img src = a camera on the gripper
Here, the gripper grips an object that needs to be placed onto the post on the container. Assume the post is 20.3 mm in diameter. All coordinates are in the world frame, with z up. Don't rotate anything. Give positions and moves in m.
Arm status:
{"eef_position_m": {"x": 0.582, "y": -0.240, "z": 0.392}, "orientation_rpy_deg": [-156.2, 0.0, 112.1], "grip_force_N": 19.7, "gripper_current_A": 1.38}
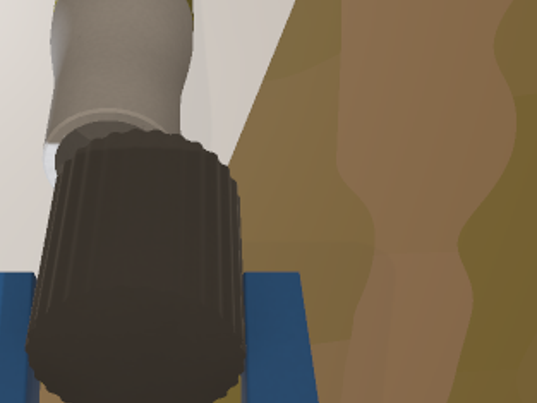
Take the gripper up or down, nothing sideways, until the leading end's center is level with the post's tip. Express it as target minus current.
{"x": 0.000, "y": 0.000, "z": -0.008}

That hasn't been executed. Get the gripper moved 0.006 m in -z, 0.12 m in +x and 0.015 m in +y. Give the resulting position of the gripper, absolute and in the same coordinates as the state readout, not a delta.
{"x": 0.702, "y": -0.225, "z": 0.386}

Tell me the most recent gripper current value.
1.38 A
